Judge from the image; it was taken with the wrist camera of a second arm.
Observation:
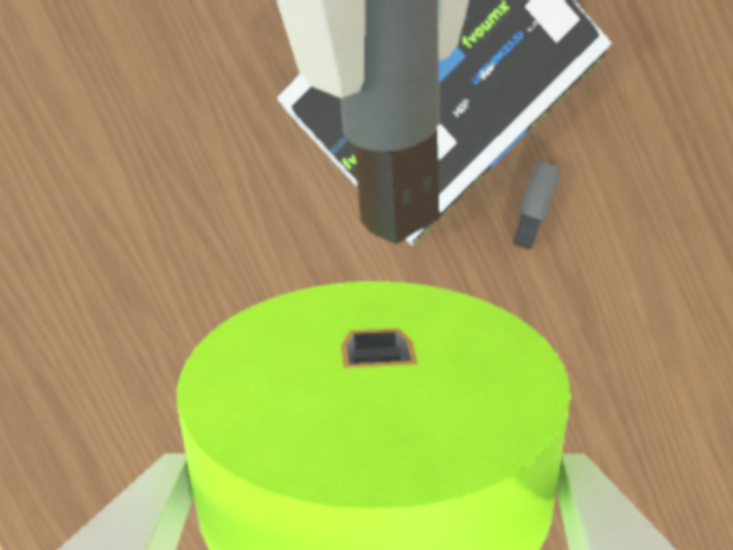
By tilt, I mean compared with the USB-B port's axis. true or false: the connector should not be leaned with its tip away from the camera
true

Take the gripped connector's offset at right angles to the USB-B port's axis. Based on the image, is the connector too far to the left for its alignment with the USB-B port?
No

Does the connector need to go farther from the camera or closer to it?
Farther from the camera, by 1.5 mm.

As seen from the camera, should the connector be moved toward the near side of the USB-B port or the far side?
far

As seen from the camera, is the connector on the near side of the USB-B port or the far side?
near

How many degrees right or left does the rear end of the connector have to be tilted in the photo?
3° right.

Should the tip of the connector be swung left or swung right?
It should be swung left.

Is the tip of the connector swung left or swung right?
It's swung right.

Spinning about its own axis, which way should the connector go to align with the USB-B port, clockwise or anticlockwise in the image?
It should go clockwise.

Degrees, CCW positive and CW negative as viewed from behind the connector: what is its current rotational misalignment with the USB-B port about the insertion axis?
41°

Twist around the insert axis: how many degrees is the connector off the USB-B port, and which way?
41°, counterclockwise
